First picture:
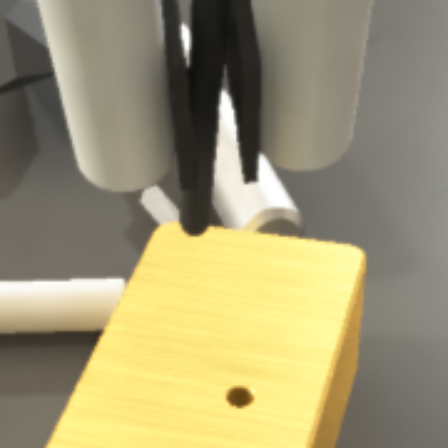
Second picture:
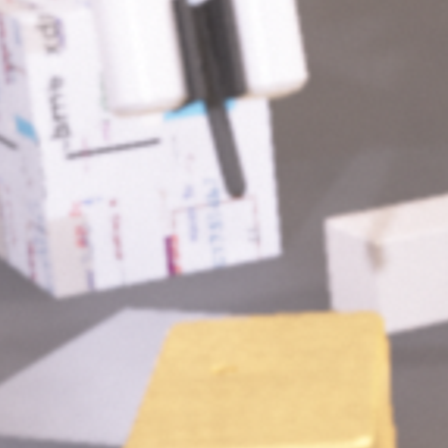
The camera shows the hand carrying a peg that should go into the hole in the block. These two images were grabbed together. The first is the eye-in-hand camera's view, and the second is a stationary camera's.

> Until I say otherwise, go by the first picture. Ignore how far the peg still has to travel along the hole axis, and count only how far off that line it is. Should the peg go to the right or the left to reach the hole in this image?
The right
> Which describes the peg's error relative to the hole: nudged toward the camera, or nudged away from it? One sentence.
It's nudged away from the camera.
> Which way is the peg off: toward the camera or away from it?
Away from the camera, 2.5 mm.
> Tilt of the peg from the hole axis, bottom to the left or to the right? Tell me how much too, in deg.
8° left
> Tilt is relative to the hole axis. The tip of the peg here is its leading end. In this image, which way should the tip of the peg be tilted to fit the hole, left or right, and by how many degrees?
Right, 8 degrees
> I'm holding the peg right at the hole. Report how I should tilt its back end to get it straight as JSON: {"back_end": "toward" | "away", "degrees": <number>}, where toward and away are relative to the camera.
{"back_end": "away", "degrees": 5}
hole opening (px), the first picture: (240, 396)
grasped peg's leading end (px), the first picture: (193, 232)
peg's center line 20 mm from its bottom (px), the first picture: (202, 118)
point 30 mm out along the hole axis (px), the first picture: (232, 267)
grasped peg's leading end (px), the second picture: (238, 198)
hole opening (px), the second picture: (224, 369)
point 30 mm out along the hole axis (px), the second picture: (210, 225)
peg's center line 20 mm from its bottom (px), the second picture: (213, 99)
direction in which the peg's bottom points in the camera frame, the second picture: [0.22, 0.92, 0.31]
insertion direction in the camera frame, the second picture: [0.07, 0.93, 0.36]
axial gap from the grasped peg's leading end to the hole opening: 35.3 mm
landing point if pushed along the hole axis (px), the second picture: (254, 368)
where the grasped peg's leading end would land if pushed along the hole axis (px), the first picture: (209, 389)
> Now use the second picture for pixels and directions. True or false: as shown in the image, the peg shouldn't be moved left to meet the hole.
False
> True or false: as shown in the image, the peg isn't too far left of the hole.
True
